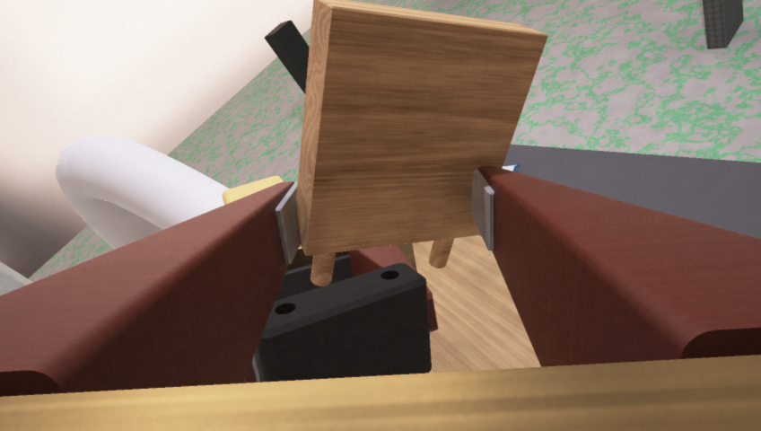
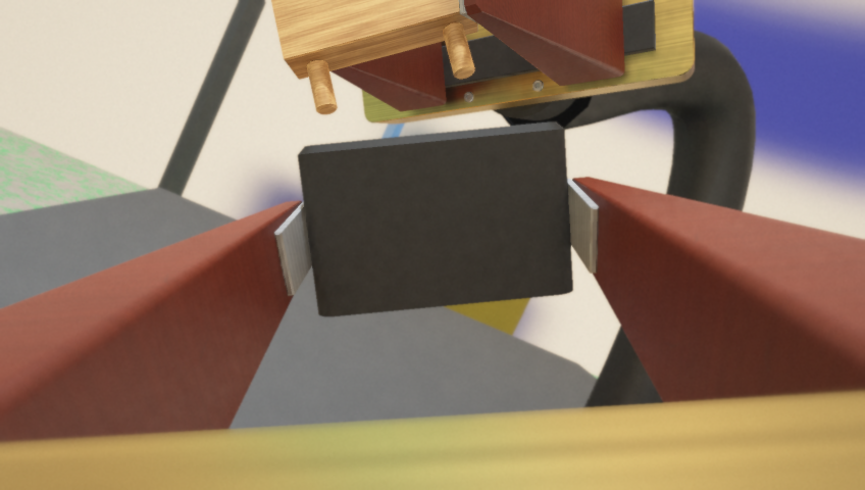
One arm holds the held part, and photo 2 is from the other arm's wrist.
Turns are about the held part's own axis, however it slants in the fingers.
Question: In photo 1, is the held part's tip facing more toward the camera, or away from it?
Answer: away

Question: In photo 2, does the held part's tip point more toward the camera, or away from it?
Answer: toward

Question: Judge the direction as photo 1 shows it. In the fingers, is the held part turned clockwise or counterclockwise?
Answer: counterclockwise

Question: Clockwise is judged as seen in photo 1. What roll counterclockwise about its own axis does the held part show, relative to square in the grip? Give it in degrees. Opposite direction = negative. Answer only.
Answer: 24

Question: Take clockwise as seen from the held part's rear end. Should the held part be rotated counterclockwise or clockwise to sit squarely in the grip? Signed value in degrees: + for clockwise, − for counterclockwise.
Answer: 24
